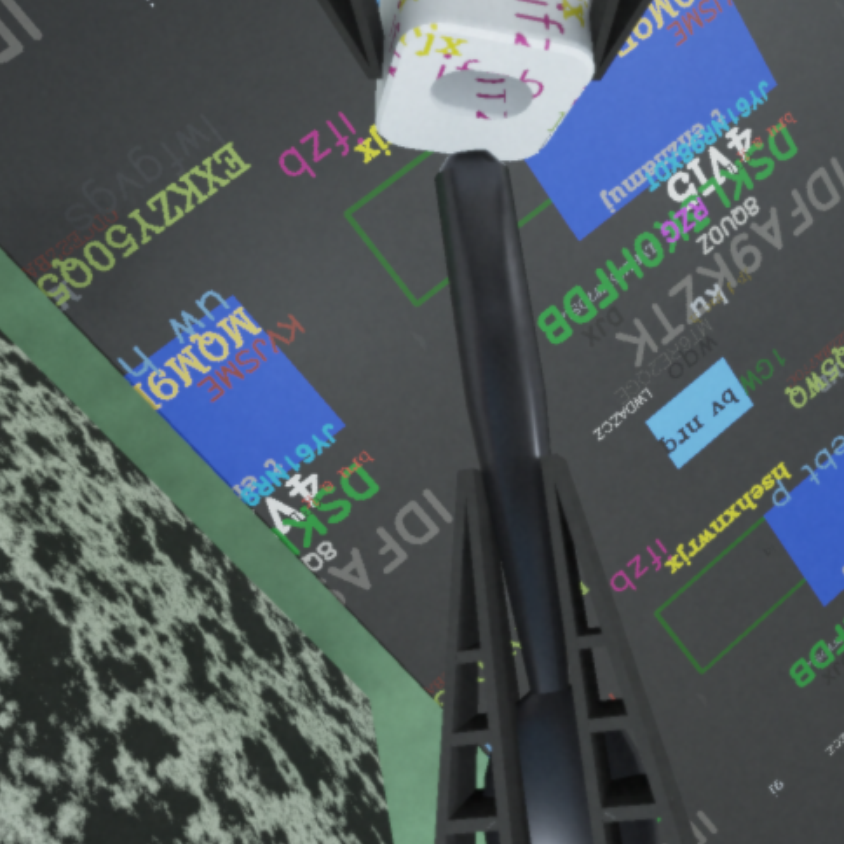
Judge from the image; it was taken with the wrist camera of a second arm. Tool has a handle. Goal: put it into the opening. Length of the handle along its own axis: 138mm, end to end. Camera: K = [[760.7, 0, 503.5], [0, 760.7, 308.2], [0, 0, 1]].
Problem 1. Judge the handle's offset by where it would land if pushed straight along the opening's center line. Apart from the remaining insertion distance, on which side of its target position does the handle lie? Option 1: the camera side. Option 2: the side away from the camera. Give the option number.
2

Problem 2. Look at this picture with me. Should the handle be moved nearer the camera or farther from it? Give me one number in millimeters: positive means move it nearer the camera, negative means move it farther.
+7 mm

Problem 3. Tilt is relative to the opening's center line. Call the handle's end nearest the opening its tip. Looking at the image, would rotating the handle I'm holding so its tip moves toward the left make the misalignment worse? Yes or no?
Yes

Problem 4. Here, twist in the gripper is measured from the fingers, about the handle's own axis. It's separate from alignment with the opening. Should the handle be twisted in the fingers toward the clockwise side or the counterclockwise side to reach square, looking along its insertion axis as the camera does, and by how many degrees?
the counterclockwise side, 14 degrees

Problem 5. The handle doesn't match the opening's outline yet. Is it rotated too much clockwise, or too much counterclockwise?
It's rotated too much counterclockwise.

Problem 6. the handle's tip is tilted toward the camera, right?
yes

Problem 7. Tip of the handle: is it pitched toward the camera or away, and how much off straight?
Toward, 4°

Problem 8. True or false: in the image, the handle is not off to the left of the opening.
False
